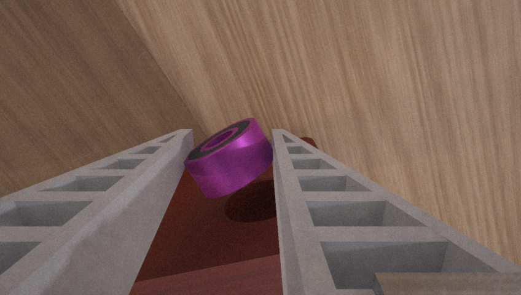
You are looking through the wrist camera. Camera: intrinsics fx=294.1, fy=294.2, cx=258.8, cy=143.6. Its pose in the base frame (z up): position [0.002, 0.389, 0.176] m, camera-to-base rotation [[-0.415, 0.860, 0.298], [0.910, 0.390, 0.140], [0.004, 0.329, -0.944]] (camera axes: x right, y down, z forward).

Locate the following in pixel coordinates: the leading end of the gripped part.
(239, 171)

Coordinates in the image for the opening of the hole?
(261, 197)

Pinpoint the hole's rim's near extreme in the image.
(268, 218)

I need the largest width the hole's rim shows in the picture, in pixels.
79 px

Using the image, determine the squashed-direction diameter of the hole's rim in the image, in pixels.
39 px

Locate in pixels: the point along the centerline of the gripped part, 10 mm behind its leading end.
(225, 149)

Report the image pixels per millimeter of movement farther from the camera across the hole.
1.3

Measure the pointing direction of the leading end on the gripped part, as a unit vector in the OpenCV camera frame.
[0.49, 0.83, 0.27]

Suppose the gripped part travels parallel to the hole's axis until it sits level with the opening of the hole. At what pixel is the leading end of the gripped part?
(248, 202)

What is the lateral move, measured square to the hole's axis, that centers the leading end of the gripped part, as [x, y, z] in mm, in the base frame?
[-3.3, 4.3, -1.6]

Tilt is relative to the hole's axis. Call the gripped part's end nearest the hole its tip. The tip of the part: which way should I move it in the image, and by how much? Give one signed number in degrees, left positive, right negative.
15.6°

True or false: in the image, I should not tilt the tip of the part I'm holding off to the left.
False

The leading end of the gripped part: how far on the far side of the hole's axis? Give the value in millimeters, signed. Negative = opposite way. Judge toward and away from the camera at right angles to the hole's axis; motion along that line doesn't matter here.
-0.8

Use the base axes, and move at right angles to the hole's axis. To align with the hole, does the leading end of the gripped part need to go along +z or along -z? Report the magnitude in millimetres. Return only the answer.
-z, 1.6 mm

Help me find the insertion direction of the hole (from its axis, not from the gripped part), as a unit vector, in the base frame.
[0.79, 0.61, 0.00]
